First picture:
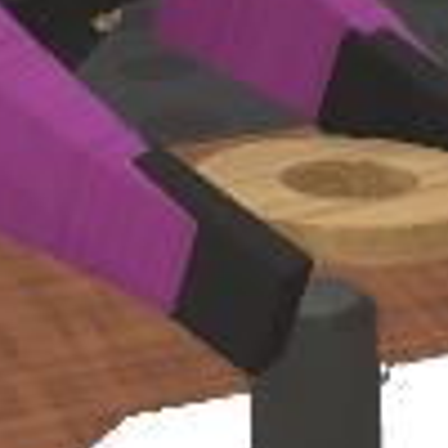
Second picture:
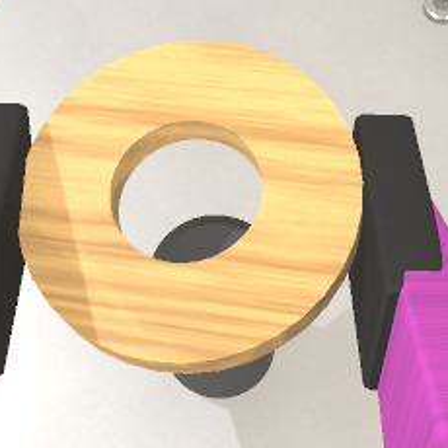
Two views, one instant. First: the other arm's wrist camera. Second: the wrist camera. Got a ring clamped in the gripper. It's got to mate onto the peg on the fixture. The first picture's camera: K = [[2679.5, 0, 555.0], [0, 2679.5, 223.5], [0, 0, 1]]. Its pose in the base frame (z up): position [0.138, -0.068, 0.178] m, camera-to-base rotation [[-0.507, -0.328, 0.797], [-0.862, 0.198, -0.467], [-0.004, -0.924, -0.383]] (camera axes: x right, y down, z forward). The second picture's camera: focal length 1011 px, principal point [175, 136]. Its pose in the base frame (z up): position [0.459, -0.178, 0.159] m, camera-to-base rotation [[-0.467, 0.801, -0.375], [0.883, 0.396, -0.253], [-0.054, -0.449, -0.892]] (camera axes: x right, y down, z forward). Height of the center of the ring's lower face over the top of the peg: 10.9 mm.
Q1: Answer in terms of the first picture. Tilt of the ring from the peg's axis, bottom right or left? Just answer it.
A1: Left
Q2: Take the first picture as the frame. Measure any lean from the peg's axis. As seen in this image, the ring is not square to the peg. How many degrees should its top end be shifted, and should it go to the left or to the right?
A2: 4 degrees, to the left
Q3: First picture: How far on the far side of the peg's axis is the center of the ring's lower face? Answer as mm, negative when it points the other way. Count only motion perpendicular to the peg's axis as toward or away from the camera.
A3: -1
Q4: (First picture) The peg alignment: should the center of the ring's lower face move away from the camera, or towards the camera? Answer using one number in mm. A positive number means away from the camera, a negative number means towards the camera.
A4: 1
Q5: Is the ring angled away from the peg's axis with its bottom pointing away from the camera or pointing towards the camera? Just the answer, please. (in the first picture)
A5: Towards
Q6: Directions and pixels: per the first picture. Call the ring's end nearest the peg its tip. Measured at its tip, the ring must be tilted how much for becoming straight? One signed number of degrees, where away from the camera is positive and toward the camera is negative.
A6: +5°
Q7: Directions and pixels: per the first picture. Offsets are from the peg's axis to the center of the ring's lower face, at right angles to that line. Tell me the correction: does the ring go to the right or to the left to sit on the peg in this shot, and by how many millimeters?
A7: To the left, 5 millimeters
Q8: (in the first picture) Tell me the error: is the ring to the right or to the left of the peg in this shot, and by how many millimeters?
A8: To the right, 5 millimeters
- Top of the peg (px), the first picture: [310, 295]
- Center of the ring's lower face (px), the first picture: [347, 217]
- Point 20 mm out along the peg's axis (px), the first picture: [304, 149]
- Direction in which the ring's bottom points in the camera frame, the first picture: [-0.06, 0.95, 0.30]
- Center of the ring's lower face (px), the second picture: [191, 206]
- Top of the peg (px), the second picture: [215, 272]
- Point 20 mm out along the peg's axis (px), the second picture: [211, 211]
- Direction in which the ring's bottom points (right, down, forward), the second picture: [0.16, 0.45, 0.88]
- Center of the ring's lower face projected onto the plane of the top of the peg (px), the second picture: [195, 239]
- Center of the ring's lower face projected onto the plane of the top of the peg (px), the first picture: [350, 296]
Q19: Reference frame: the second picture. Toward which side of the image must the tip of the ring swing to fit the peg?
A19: Left
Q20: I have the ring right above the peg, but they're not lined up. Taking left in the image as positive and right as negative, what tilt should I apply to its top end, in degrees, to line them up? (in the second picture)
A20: -6°
